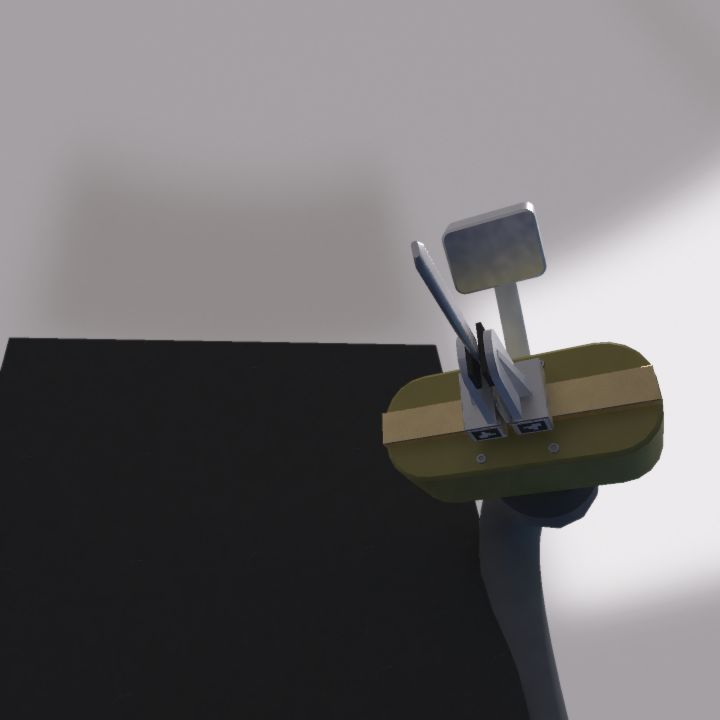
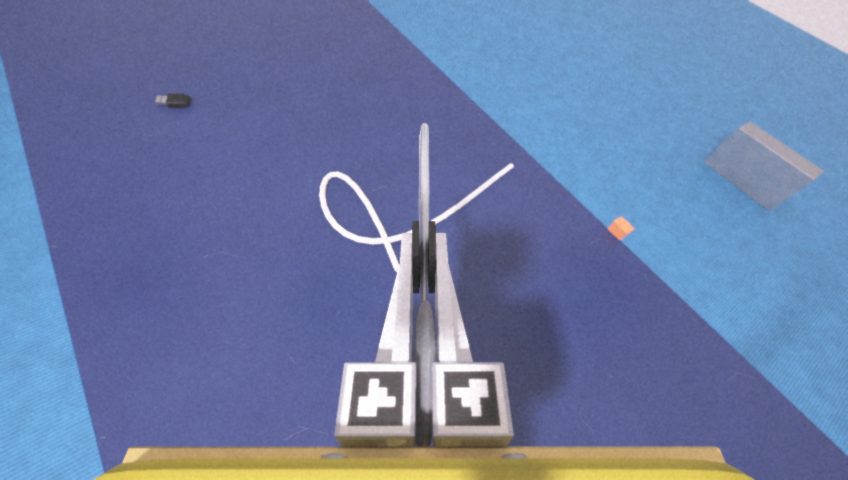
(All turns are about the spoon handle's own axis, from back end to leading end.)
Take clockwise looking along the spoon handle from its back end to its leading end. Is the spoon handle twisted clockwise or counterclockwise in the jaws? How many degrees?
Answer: clockwise, 6 degrees

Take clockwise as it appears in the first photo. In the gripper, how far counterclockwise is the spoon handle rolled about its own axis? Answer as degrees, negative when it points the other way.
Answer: 6
